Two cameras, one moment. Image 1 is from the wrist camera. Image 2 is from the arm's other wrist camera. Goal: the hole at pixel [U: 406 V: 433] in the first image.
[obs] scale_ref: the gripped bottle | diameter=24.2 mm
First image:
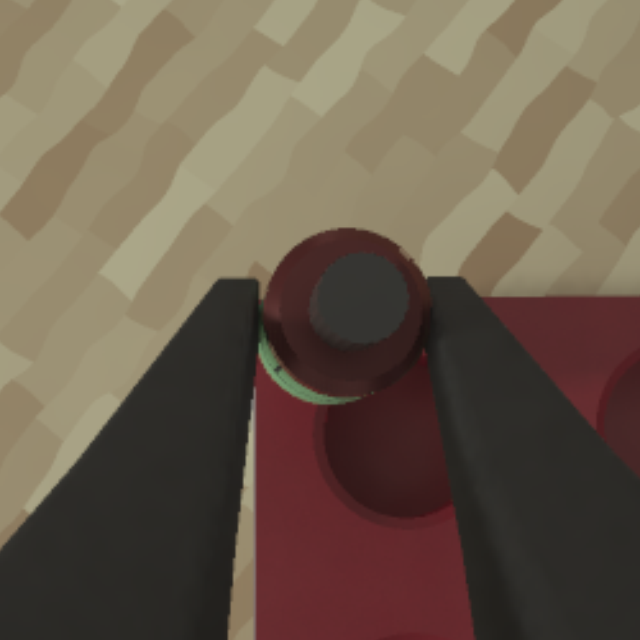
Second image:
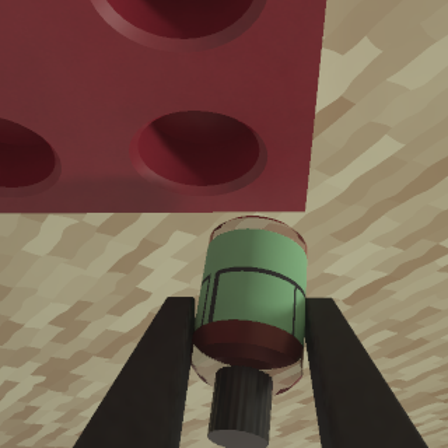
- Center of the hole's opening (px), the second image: (198, 157)

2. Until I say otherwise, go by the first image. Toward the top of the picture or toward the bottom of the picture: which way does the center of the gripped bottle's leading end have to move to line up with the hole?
Down

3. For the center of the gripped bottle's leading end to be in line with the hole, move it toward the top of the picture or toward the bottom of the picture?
Down
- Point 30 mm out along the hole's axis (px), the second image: (191, 269)
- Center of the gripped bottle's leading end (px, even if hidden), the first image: (325, 334)
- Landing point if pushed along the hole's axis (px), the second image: (257, 194)

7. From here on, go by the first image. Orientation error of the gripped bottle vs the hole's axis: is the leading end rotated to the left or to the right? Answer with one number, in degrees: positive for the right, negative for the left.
-6

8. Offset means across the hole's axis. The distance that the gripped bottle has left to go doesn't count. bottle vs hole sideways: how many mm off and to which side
14.8 mm, left
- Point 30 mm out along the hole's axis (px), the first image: (421, 420)

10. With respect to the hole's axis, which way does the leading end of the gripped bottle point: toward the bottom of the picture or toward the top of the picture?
Up

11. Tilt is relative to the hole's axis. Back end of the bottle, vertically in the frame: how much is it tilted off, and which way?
3°, down
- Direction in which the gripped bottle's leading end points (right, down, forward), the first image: [-0.14, 0.14, 0.98]
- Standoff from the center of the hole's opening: 13.5 mm
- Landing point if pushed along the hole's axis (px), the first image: (325, 345)
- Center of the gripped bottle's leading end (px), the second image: (258, 239)
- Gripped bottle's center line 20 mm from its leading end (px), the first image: (339, 320)

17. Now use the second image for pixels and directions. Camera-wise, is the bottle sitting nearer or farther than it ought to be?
farther

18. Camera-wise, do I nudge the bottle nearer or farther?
nearer

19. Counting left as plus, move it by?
15.3 mm

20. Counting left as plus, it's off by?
-15.3 mm
